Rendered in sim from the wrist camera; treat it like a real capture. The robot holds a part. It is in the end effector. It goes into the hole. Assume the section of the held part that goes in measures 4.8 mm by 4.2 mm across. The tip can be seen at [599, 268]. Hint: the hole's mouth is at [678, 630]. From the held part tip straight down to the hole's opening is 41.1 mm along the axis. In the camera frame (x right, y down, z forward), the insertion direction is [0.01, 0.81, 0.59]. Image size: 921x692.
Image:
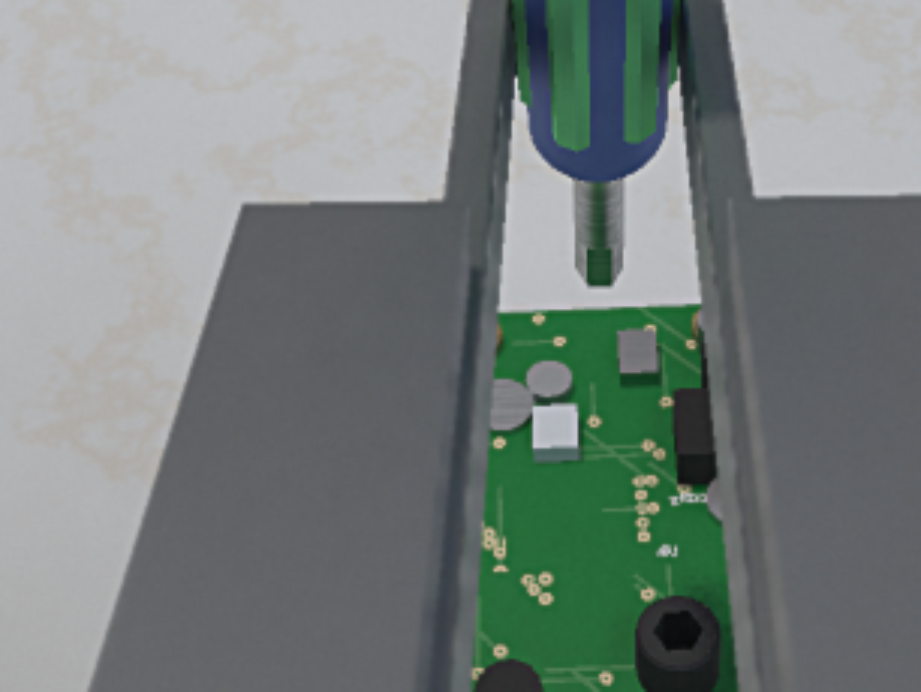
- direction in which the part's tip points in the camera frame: [0.00, 0.57, 0.82]
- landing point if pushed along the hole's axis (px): [604, 520]
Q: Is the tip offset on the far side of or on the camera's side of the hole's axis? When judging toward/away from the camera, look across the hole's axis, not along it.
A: far side
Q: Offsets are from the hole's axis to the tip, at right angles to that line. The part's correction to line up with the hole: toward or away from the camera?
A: Toward
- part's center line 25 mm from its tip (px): [598, 159]
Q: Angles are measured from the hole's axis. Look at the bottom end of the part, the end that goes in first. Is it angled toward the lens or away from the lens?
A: away
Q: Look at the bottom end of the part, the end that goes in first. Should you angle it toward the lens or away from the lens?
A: toward
